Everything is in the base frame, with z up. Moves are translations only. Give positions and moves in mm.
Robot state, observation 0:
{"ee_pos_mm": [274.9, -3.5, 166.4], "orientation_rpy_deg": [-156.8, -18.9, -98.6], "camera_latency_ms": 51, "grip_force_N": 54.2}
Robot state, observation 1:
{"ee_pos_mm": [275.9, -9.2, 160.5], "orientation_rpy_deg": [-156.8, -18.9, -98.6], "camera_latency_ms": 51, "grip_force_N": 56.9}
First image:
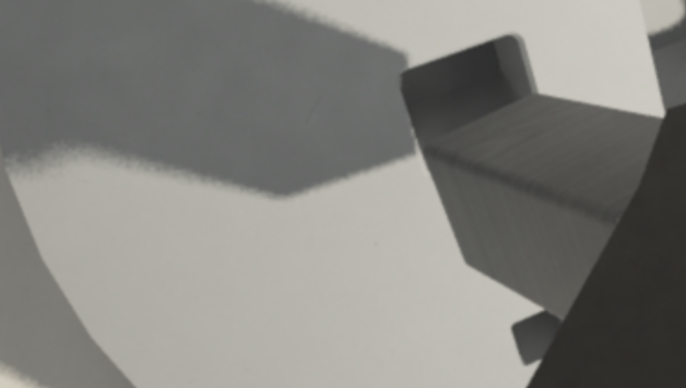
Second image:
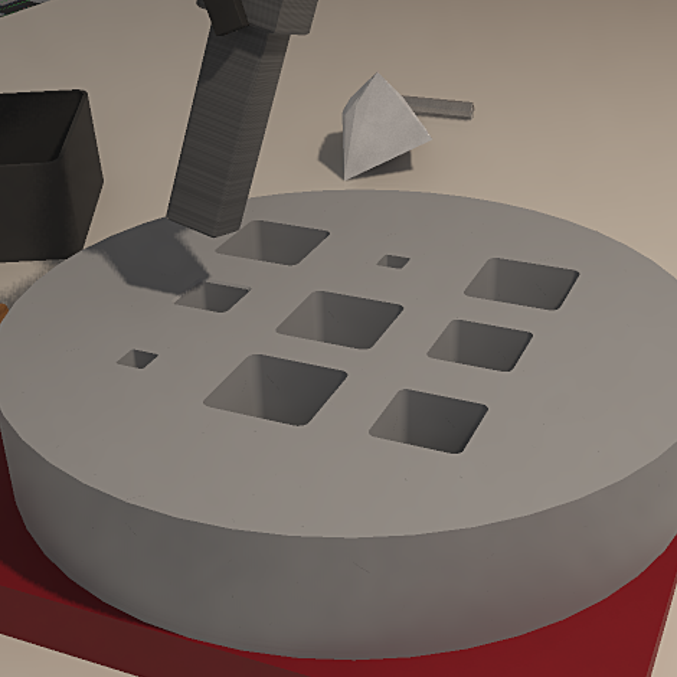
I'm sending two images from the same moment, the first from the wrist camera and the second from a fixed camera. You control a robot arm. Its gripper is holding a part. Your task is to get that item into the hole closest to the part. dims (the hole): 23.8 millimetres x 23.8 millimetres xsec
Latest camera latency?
51 ms

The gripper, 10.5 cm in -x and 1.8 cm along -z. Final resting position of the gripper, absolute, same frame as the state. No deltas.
[170.9, -9.2, 142.5]

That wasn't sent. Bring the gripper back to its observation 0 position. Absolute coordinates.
[274.9, -3.5, 166.4]
